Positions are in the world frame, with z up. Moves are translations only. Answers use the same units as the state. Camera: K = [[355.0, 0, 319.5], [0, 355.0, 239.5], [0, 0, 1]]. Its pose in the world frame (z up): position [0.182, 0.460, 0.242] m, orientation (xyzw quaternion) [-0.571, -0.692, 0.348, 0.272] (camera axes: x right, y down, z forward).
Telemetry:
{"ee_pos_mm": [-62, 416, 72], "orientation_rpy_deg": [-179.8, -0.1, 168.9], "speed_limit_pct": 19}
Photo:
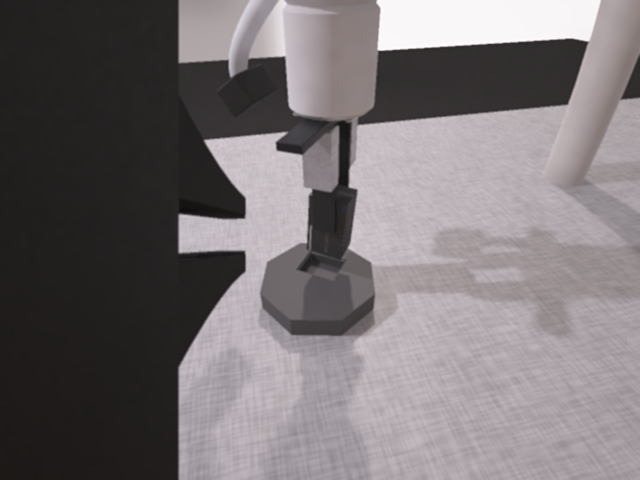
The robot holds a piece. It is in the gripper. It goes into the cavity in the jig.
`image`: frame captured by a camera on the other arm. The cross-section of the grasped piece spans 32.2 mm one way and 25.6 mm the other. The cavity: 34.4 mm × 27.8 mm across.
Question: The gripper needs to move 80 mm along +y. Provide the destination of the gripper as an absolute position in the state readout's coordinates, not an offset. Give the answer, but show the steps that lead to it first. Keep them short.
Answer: Now at [-62, 416, 72]
Move by [0, 80, 0]
x: -62 + 0 = -62
y: 416 + 80 = 496
z: 72 + 0 = 72
So: [-62, 496, 72]
